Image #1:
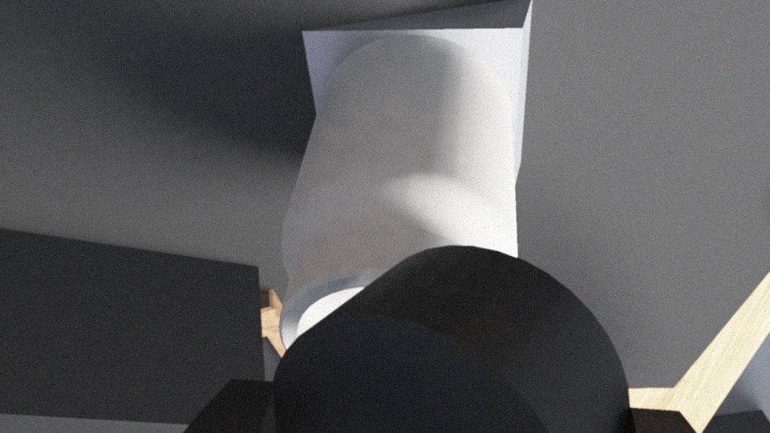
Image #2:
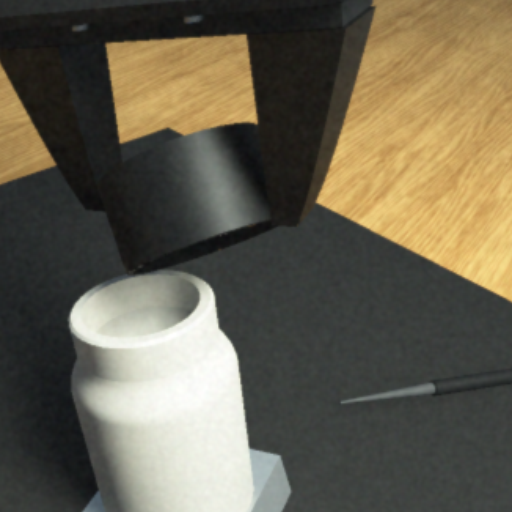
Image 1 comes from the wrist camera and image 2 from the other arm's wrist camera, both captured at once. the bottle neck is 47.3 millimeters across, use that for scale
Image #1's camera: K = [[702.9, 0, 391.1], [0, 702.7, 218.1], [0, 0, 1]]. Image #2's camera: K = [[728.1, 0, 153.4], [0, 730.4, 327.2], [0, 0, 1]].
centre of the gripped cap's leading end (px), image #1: (482, 379)
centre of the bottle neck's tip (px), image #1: (386, 346)
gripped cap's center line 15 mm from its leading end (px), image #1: (446, 424)
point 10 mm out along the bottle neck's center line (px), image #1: (381, 386)
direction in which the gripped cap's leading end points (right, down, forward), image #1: [0.51, -0.32, 0.80]
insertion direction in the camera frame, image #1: [0.10, -0.69, 0.72]
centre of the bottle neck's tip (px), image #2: (140, 304)
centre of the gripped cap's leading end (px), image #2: (208, 247)
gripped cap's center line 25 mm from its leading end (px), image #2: (182, 170)
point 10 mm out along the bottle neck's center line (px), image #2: (134, 276)
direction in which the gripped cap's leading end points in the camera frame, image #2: [0.32, 0.95, 0.00]
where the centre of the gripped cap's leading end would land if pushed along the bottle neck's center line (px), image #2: (214, 291)
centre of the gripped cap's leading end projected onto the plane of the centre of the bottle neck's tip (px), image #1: (483, 313)

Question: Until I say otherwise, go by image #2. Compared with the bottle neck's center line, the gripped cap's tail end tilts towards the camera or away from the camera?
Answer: away

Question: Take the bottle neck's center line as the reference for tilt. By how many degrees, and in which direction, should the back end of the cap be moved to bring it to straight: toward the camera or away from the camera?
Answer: 31.2°, toward the camera

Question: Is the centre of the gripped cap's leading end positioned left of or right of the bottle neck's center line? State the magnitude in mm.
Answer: right, 24 mm

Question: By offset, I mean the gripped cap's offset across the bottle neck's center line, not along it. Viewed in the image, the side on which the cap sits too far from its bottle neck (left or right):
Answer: Right

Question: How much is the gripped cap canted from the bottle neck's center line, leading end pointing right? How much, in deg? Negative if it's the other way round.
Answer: 9.1
